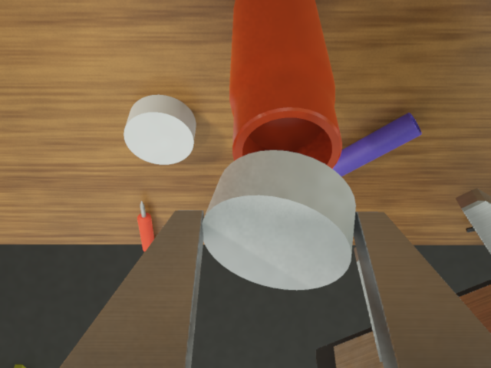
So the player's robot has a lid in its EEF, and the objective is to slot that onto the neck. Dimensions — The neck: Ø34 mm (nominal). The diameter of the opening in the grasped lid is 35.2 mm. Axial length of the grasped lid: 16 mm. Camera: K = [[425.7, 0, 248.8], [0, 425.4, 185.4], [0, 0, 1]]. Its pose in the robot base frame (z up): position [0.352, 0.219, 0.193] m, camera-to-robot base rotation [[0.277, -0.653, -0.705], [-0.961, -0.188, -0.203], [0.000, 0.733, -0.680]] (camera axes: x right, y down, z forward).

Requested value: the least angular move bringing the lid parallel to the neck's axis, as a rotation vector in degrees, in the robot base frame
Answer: [13, 3, 0]
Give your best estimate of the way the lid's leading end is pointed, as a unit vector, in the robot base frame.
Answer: [0.05, -0.23, -0.97]
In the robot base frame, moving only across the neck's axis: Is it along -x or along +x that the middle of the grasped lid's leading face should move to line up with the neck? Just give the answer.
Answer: -x
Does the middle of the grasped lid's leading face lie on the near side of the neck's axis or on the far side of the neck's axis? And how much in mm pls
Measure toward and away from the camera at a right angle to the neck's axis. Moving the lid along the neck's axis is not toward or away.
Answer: near side, 1.8 mm
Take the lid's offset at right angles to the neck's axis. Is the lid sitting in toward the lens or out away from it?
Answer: in
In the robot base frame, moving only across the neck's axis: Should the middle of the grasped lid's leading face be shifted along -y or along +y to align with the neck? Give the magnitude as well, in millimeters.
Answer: -y, 2.4 mm
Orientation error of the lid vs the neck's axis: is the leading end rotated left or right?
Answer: right
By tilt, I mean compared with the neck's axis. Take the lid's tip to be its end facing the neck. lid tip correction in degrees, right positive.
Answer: -13
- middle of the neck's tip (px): (287, 153)
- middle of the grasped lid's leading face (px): (284, 202)
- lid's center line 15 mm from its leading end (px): (274, 246)
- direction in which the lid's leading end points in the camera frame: [0.24, -0.70, 0.67]
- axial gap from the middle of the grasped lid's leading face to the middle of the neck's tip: 21.4 mm
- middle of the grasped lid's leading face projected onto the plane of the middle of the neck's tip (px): (280, 149)
